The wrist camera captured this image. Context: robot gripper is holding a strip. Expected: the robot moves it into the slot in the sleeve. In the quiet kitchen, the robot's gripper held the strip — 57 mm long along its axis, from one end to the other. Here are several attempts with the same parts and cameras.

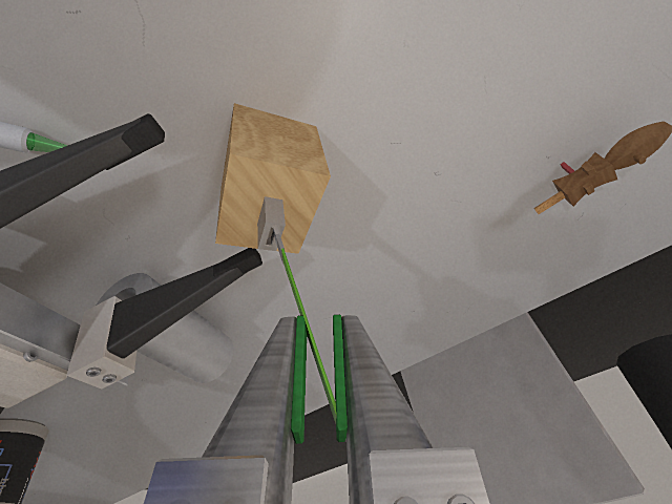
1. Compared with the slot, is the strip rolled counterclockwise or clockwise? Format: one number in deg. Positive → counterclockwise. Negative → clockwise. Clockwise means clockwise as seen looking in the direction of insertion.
+20
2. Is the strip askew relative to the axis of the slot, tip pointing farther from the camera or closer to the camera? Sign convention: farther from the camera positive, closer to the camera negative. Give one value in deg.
-2
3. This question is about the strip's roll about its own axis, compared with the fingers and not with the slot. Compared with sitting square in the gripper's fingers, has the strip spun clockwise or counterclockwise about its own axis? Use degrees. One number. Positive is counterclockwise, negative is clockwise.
-1
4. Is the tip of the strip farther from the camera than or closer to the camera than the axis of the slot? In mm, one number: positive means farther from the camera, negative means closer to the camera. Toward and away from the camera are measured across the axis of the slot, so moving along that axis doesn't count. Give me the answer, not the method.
-3
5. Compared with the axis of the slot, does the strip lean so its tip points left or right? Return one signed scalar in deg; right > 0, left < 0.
-10
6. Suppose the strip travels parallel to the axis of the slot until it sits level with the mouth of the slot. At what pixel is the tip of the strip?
(275, 229)

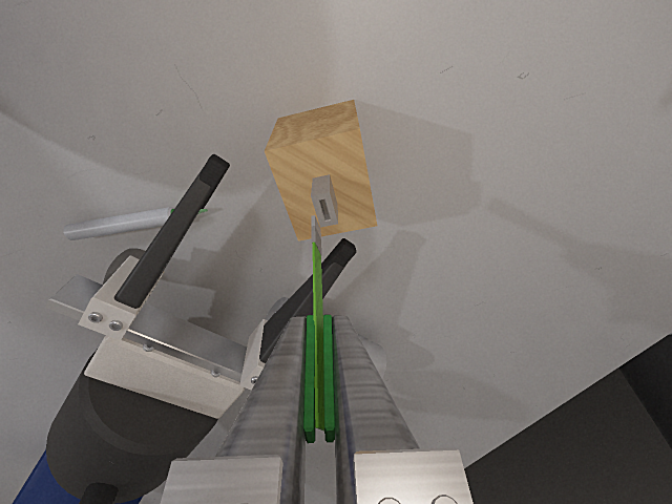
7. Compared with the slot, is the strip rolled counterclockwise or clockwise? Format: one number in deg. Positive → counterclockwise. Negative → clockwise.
0
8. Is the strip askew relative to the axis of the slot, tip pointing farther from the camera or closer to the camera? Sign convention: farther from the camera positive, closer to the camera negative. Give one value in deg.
-16
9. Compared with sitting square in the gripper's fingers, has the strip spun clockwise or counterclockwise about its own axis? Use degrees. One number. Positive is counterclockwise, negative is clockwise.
+13
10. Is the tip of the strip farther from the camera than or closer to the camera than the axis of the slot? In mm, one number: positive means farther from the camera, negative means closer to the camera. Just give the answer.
0
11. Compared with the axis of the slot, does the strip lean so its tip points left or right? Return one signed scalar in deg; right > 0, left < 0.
-4
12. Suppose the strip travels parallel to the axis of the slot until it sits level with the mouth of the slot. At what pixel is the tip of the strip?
(316, 210)

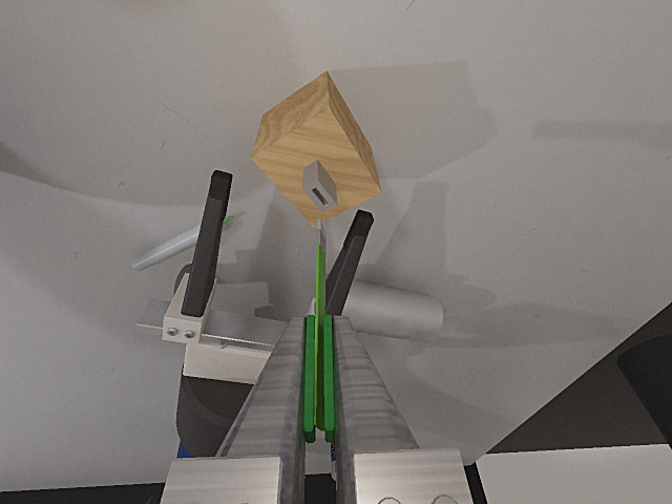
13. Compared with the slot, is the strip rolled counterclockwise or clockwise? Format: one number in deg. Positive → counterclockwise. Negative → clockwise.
-19
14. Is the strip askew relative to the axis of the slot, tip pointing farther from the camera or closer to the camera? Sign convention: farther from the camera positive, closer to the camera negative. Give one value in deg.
-6
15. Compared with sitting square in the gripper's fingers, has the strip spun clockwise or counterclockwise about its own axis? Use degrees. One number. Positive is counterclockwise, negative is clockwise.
+13
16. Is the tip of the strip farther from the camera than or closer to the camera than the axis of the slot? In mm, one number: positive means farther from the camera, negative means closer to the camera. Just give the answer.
+2
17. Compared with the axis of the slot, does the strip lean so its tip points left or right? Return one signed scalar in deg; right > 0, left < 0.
+1
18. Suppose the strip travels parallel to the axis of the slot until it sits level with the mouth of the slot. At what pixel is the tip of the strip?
(321, 202)

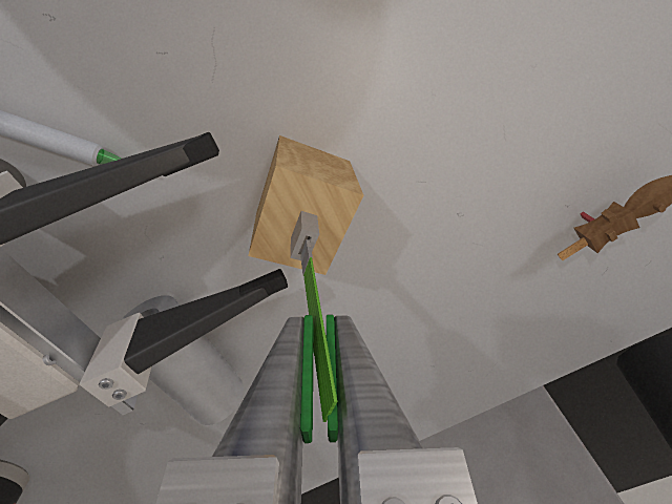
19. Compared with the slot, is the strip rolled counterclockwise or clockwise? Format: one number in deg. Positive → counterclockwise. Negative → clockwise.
+4
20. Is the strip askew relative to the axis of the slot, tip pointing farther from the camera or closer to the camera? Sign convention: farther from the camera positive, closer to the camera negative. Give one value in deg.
0
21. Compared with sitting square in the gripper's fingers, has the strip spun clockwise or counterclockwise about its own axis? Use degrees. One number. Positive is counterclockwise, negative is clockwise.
-18
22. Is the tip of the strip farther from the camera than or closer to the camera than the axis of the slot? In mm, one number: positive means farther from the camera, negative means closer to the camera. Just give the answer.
0
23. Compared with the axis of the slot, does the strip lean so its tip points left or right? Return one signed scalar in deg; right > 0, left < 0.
-3
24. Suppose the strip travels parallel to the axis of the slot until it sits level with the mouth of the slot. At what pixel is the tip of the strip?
(304, 246)
